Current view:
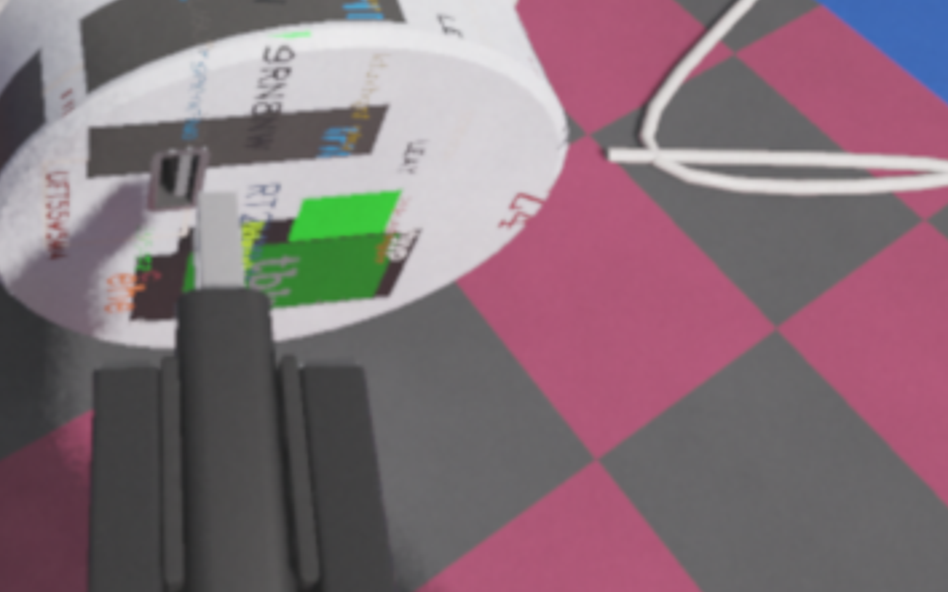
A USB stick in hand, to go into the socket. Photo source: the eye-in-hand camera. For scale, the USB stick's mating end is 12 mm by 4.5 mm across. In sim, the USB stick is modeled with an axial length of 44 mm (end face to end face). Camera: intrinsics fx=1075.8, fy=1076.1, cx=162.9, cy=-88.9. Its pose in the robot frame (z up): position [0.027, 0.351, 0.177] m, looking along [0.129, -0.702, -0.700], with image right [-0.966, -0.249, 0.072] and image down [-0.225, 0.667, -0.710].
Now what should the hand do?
Swing the USB stick's back end 7 degrees to the right, pivoting on its leading end. Turn it 3 degrees clockwise, as seen from its back end. Shift the USB stick 3.8 mm to the left and 10.6 mm further from the camera. Then push it straight in.
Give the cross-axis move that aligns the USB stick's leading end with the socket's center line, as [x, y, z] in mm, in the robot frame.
[1.6, 0.7, -11.1]
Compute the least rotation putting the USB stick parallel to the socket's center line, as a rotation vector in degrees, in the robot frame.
[1, 0, 7]
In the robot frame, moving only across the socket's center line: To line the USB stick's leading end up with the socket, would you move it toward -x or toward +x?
+x
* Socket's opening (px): (177, 181)
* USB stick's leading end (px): (215, 217)
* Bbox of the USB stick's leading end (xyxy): [193, 190, 237, 242]
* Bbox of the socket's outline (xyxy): [155, 153, 200, 208]
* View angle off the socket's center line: 60 degrees
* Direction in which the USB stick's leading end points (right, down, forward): [-0.02, -0.71, 0.70]
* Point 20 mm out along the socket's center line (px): (202, 332)
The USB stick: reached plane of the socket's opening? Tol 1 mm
No
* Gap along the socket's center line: 11.6 mm
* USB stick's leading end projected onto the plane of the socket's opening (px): (198, 131)
